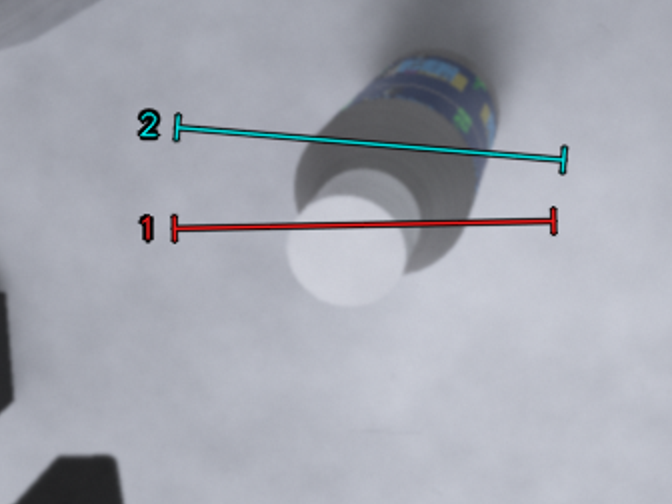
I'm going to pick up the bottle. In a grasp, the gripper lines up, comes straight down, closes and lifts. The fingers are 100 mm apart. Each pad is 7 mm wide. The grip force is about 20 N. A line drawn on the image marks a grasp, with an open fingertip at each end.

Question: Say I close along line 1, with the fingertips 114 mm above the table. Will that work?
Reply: Yes.
